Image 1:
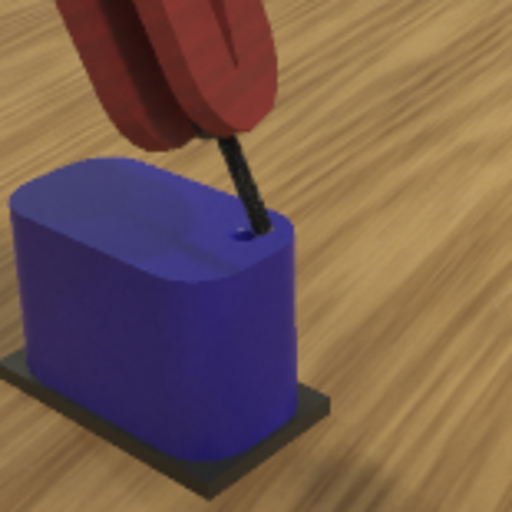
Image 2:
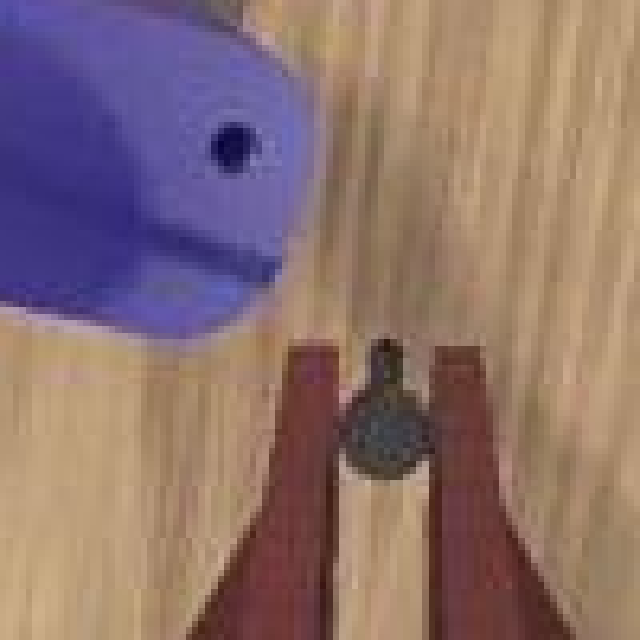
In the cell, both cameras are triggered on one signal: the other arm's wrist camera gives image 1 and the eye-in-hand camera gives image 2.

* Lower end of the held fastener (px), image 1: (263, 231)
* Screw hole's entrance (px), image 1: (244, 234)
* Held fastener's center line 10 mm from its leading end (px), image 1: (237, 165)
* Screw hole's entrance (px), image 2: (234, 148)
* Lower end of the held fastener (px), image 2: (385, 353)
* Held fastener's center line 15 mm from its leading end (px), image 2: (384, 422)
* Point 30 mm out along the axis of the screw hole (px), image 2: (355, 253)
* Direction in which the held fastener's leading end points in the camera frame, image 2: [0.02, -0.37, 0.93]
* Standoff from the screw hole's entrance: 9.9 mm
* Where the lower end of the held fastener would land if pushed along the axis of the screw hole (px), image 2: (346, 315)
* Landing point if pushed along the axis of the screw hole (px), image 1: (265, 295)
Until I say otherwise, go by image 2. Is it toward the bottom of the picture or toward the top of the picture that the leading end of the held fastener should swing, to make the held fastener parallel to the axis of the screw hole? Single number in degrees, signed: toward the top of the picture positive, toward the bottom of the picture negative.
0
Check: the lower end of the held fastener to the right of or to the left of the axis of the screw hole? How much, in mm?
Right, 9.9 mm
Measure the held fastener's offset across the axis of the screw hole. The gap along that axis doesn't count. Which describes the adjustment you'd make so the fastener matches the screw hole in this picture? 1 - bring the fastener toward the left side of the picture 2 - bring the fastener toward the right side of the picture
1
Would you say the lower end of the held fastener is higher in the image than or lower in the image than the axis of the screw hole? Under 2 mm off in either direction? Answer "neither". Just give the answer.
Lower
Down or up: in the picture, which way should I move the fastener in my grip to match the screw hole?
up
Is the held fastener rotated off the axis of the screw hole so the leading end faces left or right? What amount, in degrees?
Right, 21°
